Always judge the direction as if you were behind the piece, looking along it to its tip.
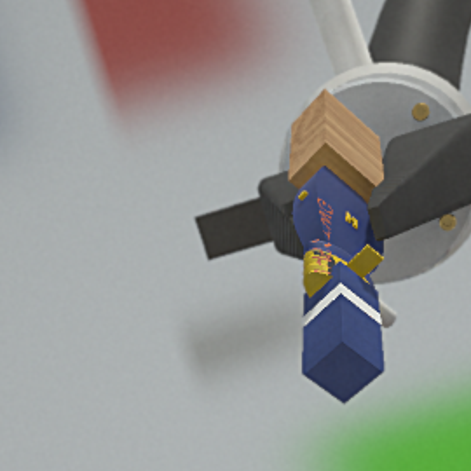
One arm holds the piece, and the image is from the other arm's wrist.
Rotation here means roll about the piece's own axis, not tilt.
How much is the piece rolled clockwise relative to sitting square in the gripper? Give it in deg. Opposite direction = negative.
30
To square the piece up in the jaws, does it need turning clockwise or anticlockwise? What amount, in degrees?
Anticlockwise, 30°
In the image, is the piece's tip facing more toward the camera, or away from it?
Toward
